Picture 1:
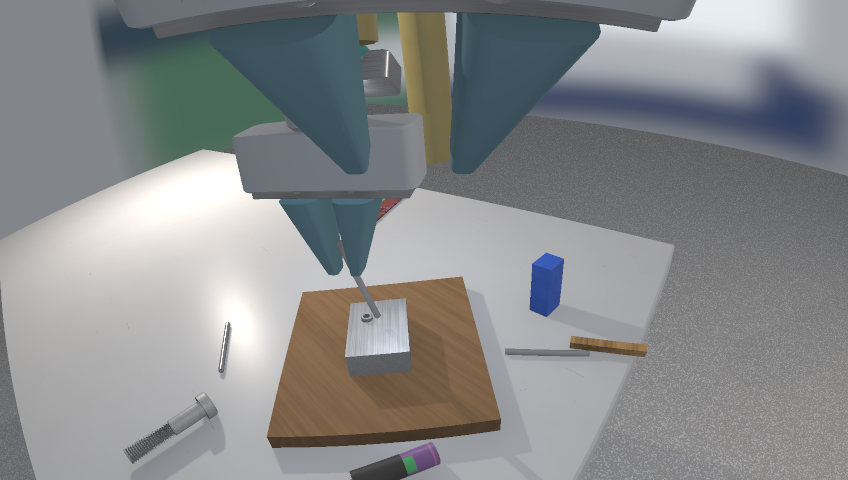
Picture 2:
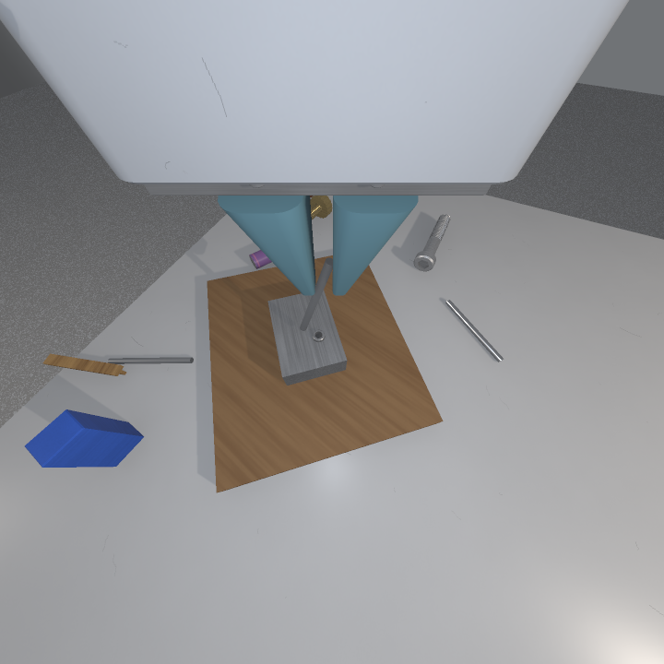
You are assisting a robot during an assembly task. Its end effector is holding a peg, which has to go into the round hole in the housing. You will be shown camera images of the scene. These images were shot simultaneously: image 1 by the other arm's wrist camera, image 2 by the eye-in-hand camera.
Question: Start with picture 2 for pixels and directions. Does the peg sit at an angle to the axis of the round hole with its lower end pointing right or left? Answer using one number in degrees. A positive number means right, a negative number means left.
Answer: -17
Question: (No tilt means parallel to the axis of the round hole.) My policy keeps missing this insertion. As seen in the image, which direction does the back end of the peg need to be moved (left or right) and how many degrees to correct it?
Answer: Left, 17 degrees
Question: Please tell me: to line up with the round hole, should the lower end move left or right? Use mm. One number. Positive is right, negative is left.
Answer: 9.4
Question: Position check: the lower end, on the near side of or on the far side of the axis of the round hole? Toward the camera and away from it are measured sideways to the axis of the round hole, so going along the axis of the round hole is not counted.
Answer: far side
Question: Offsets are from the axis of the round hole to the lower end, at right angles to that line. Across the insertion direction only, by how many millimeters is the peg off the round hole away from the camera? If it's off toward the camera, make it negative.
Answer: +5.3 mm
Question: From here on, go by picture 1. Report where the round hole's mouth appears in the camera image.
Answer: [366, 315]
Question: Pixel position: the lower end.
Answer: [378, 316]
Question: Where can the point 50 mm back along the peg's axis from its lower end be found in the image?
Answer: [346, 257]
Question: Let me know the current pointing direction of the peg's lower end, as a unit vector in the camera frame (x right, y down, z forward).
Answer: [0.36, 0.84, 0.39]
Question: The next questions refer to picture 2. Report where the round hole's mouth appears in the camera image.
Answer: [318, 334]
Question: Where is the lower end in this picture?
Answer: [303, 328]
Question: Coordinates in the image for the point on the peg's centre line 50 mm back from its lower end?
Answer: [323, 279]
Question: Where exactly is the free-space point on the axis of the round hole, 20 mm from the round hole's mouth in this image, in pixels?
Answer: [316, 319]
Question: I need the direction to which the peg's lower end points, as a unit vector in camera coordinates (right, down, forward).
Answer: [-0.30, 0.47, 0.83]
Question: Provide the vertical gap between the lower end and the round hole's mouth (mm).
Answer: 3.2 mm
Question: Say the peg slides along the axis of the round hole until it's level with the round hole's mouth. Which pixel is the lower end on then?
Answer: [303, 330]
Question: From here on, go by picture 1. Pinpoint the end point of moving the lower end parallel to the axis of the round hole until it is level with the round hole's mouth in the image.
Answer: [378, 320]
